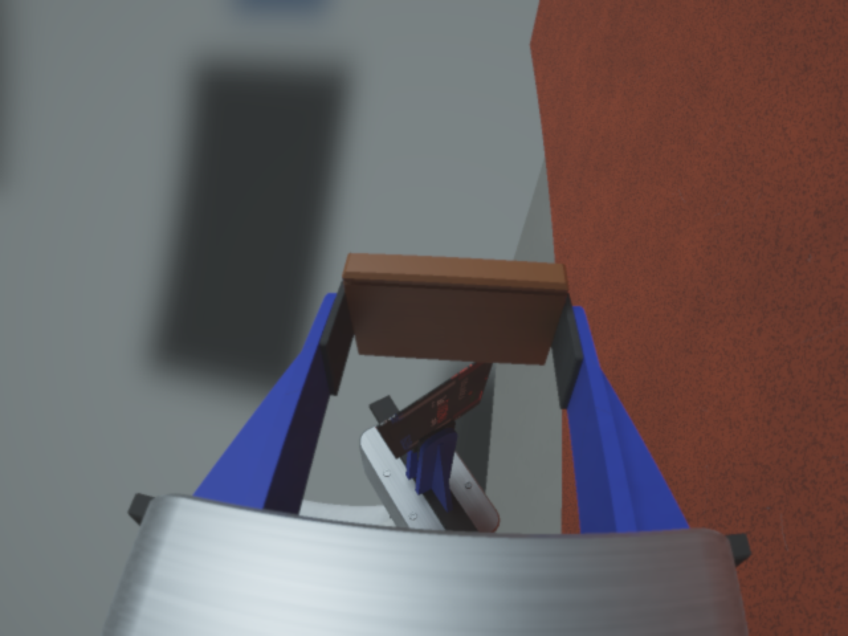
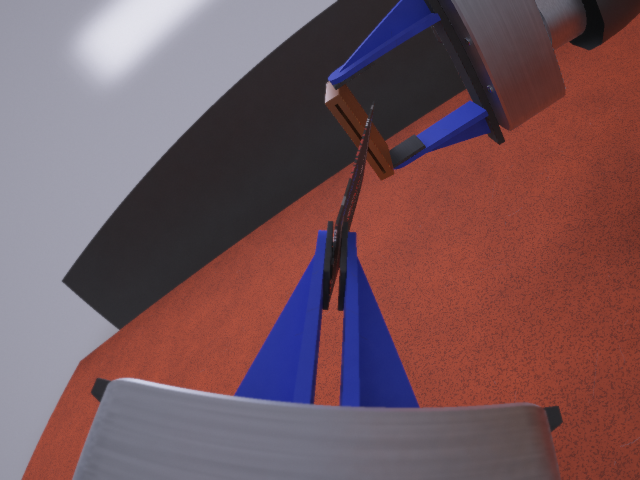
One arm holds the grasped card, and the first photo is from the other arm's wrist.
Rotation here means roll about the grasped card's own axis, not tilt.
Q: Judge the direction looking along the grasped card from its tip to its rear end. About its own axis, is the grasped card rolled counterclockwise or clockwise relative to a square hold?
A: counterclockwise
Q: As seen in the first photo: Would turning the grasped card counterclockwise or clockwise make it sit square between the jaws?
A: clockwise
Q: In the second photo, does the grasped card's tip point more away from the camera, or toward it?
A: away
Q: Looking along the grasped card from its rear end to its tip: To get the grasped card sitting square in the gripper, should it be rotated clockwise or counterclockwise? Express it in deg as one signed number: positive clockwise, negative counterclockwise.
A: -2.4
